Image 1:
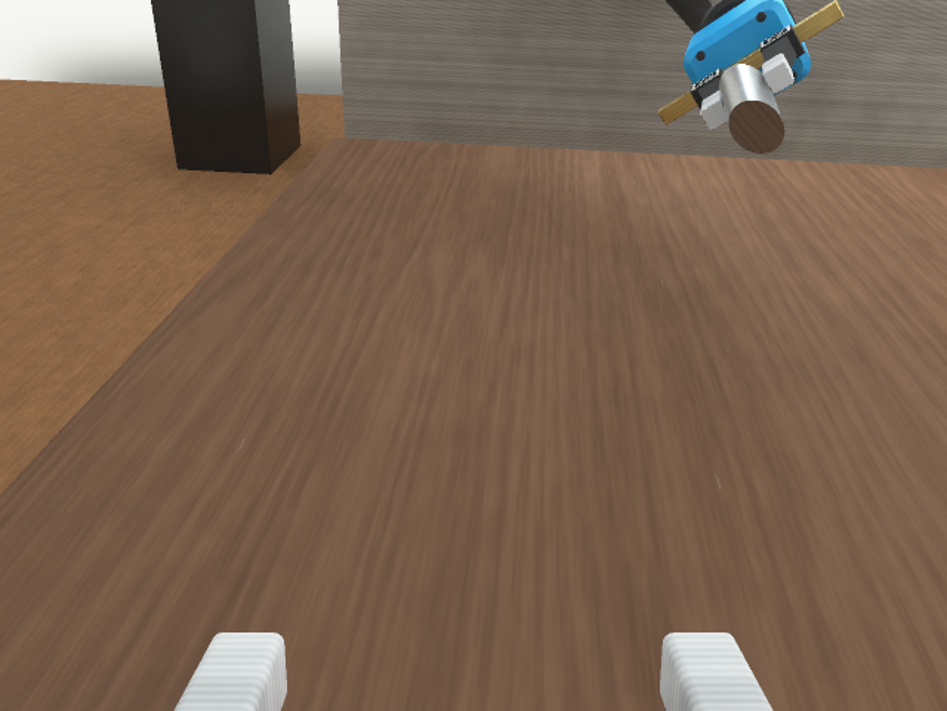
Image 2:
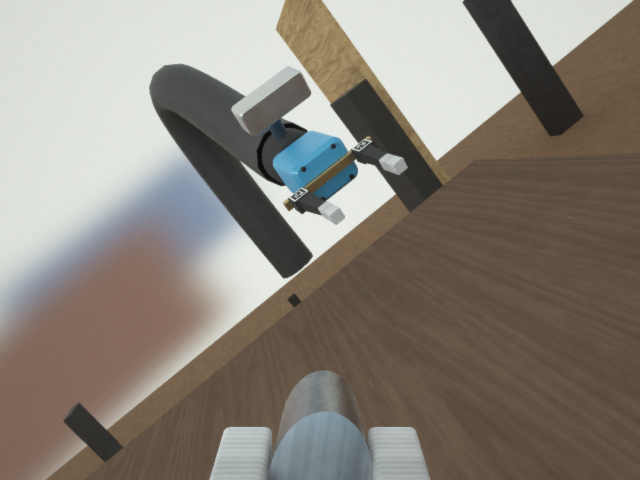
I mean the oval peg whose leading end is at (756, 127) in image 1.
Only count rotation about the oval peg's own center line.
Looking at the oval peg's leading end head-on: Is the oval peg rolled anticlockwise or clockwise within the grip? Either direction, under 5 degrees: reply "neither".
anticlockwise

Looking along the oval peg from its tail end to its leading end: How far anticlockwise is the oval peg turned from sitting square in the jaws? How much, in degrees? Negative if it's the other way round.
-8
